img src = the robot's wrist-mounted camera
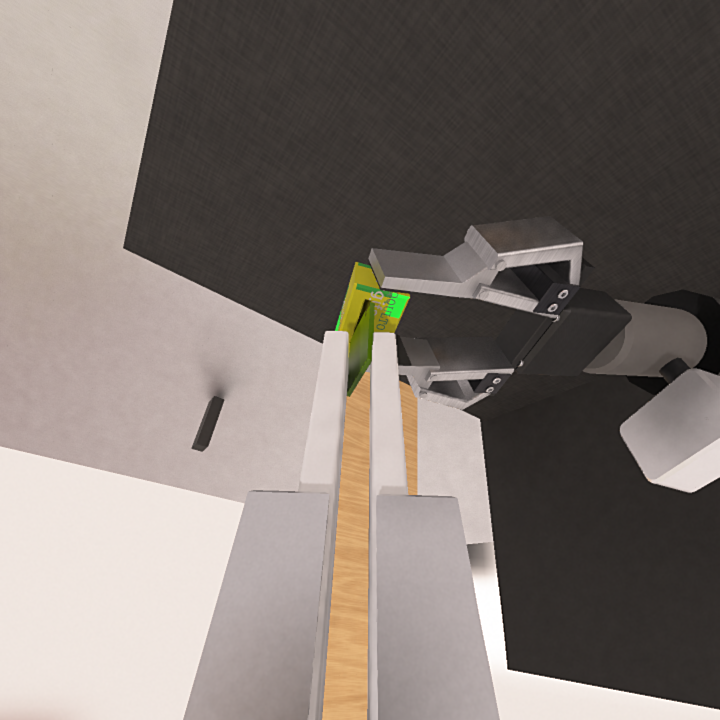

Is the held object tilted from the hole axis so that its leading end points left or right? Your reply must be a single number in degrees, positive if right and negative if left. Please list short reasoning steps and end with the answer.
Leading end at [362, 322]
30 mm back along its center line: [358, 375]
If it were straight, that would be at [360, 370]
The difference has a component of 2.2 px left
At about 2.66 px/mm, that's 2.2 / 2.66 = 0.8 mm
Its back end leans asin(0.8 / 30) = 2° that way, so its leading end points right
So: 2
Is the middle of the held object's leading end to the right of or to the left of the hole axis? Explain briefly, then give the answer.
Leading end at [362, 322], hole at [360, 323]
Gap along the axis ≈ 3.6 mm
Pushed straight in, it lands at [362, 317]
Its miss has a component of 1.6 px right
Scale that way ≈ 2.24 px/mm
Offset = 1.6 / 2.24 = 0.7 mm
So: Right
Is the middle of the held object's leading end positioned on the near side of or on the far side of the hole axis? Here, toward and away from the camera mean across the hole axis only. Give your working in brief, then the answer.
Leading end at [362, 322], hole at [360, 323]
Gap along the axis ≈ 3.6 mm
Pushed straight in, it lands at [362, 317]
Its miss has a component of 5.9 px to the near side
Scale that way ≈ 1.81 px/mm
Offset = 5.9 / 1.81 = 3.3 mm
So: Near side
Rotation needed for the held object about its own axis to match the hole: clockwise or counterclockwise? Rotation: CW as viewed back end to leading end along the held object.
Counterclockwise
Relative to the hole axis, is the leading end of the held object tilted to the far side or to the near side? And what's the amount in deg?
5 degrees to the near side
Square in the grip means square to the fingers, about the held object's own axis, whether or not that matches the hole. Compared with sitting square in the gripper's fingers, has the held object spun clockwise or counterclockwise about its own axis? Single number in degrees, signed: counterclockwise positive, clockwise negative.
-20
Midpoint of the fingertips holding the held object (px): [359, 352]
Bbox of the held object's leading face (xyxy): [350, 301, 374, 340]
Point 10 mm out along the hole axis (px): [359, 337]
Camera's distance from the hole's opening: 16.4 cm
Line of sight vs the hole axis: 37 degrees
